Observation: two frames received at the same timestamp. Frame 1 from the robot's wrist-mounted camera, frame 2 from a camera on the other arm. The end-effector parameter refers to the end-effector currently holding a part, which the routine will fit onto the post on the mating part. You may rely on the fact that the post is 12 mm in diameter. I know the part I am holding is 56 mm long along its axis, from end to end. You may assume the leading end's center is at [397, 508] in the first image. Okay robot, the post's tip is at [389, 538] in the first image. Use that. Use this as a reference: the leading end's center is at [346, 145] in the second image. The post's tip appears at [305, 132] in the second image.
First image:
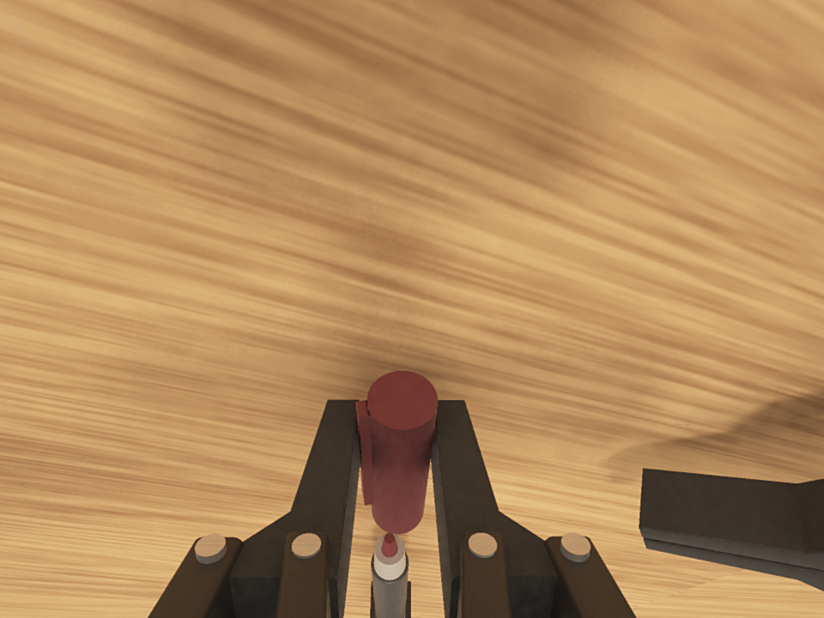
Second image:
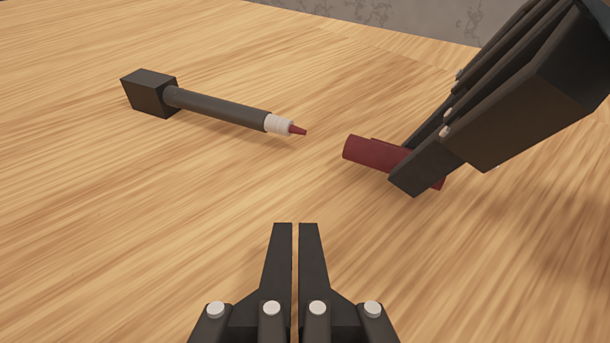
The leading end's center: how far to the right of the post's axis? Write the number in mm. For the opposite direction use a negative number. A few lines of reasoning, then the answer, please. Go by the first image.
Leading end at [397, 508], post at [389, 538]
Gap along the axis ≈ 28.4 mm
Pushed straight on, it lands at [397, 540]
Its miss has a component of 7.7 px to the right
Scale that way ≈ 2.95 px/mm
Offset = 7.7 / 2.95 = 2.6 mm
Final answer: +2.6

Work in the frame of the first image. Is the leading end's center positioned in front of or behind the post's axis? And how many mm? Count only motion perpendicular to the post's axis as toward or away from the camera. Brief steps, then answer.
The first image: leading end at [397, 508], post at [389, 538]
The second image: leading end at [346, 145], post at [305, 132]
Let g be the gap along the axis, d the offset away from the first image's camera, and s the offset to the right in the first image
s ≈ 2.6 mm
In the first image it looks 8.1 mm out along the axis: 0.32 g + 0.95 d - 0.02 s = 8.1
In the second image it looks 25.7 mm out along the axis: 0.94 g + 0.22 d - 0.27 s = 25.7
Solving: g = 28.3 mm, d = -1.0 mm
Final answer: In front, 1.0 mm

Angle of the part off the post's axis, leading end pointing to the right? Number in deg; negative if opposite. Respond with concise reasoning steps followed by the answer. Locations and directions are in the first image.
Leading end at [397, 508]
50 mm back along its center line: [401, 414]
If it were straight, that would be at [399, 422]
The difference has a component of 2.6 px to the right
At about 4.39 px/mm, that's 2.6 / 4.39 = 0.6 mm
Its tail end leans asin(0.6 / 50) = 1° that way, so its leading end points to the left
Final answer: -1

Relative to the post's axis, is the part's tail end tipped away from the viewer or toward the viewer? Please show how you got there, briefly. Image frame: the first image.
Leading end at [397, 508]
50 mm back along its center line: [401, 414]
If it were straight, that would be at [399, 422]
The difference has a component of 8.0 px away from the viewer
At about 3.87 px/mm, that's 8.0 / 3.87 = 2.1 mm
Its tail end leans asin(2.1 / 50) = 2° that way, so its leading end points toward the viewer
Final answer: Away

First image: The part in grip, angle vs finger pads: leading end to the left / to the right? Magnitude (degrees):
Left, 1 deg

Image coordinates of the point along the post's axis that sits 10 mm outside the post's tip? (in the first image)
[389, 527]

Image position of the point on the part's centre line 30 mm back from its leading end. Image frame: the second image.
[396, 161]

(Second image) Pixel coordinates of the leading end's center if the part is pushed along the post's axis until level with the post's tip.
[303, 134]
